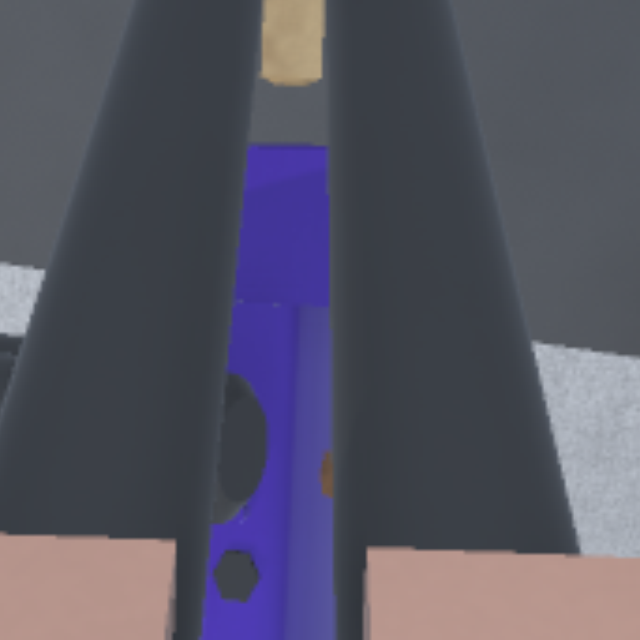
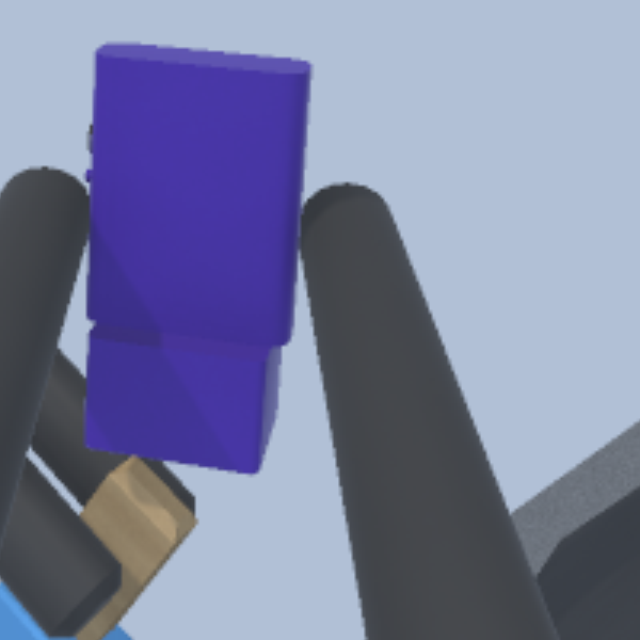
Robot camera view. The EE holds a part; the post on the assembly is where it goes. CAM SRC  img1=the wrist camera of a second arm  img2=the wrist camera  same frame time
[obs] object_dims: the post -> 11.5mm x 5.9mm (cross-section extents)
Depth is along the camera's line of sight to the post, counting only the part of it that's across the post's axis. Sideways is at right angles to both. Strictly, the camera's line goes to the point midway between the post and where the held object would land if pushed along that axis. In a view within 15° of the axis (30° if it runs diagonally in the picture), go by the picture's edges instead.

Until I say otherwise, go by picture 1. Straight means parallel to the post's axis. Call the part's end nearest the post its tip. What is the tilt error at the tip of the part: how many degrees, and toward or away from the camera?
30° away from the camera
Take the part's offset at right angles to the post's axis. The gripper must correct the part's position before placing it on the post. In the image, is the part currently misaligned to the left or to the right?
To the right
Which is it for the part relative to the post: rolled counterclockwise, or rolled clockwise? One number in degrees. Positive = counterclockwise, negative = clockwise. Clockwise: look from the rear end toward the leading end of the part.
19
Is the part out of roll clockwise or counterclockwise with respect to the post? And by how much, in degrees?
19° counterclockwise
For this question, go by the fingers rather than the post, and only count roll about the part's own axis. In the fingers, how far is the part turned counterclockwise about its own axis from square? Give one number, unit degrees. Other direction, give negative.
-11
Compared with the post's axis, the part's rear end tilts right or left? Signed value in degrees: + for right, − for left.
0
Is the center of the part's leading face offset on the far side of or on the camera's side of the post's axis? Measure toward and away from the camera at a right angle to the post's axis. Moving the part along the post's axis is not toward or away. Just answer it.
Camera's side
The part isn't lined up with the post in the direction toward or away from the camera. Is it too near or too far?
Too near
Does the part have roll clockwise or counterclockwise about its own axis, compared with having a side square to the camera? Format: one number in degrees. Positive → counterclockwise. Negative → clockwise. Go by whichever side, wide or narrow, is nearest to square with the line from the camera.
18
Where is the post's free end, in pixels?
[291, 68]
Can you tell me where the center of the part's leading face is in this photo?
[301, 154]
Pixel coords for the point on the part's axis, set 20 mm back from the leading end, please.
[291, 368]
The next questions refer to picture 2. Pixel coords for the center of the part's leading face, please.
[183, 430]
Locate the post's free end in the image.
[159, 490]
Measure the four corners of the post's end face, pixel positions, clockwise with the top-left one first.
[128, 470], [141, 460], [190, 511], [177, 522]
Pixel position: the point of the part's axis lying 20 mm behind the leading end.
[191, 276]
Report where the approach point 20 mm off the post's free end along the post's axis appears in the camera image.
[240, 384]
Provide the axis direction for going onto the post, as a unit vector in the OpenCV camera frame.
[-0.49, 0.77, 0.42]
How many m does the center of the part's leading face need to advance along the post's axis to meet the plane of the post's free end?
0.0082 m
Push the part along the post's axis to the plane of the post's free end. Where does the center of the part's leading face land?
[152, 471]
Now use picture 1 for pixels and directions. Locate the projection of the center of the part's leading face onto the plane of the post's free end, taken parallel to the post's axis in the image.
[304, 78]
